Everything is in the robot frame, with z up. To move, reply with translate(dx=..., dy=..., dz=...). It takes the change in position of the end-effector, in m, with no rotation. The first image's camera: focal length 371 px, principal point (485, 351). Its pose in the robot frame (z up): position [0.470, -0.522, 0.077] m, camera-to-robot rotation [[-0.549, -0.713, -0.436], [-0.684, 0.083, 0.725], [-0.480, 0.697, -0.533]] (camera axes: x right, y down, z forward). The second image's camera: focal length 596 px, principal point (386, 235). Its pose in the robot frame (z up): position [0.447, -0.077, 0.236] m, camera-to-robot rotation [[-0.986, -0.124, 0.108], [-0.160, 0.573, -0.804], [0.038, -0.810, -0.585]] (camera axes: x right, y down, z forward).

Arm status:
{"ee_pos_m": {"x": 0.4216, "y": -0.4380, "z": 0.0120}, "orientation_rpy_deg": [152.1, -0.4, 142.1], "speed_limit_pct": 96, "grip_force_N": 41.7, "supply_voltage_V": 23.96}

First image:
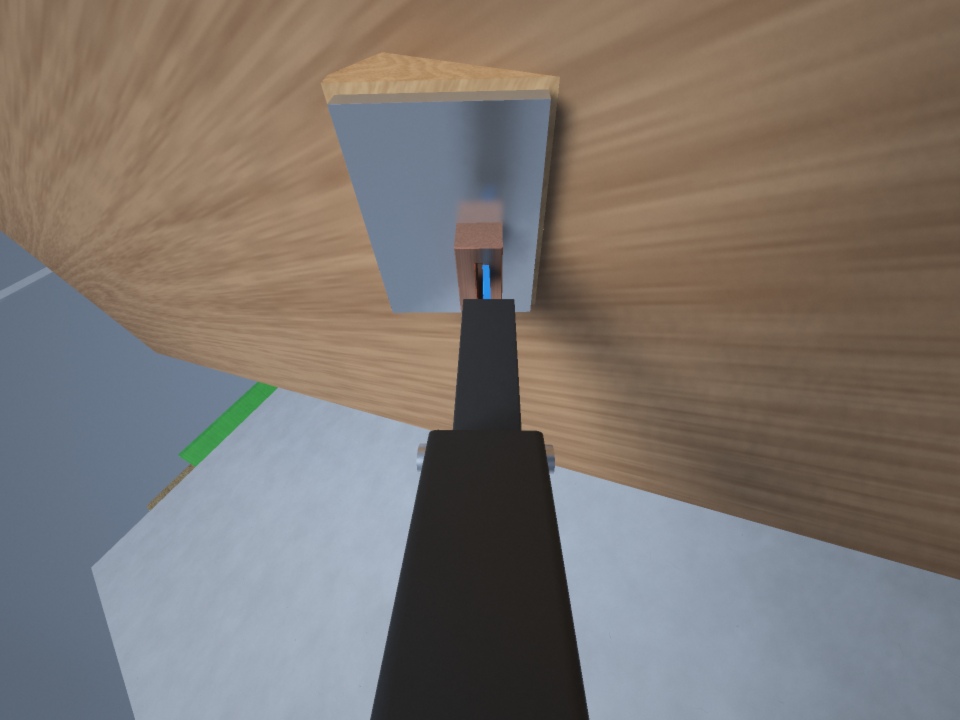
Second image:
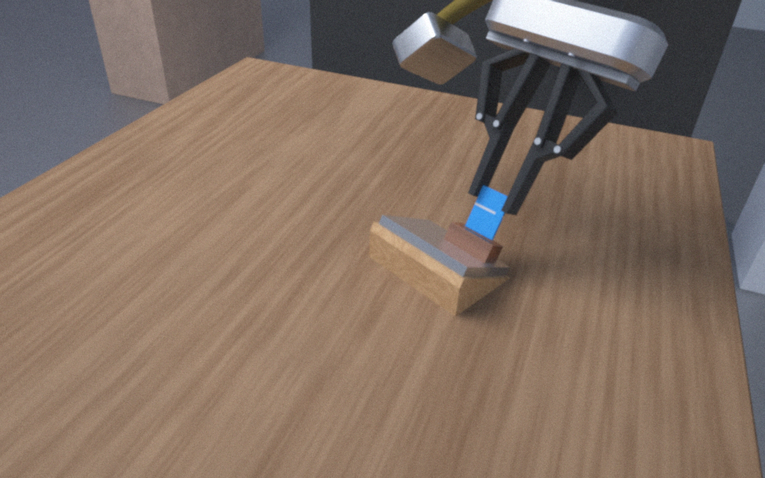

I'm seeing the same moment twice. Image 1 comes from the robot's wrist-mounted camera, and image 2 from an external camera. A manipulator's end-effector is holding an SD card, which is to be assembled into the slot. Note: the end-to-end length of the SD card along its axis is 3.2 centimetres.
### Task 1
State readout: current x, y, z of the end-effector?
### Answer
{"x": 0.4216, "y": -0.4380, "z": 0.0120}
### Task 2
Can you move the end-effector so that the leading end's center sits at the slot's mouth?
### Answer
translate(dx=0.0011, dy=0.0017, dz=0.0005)
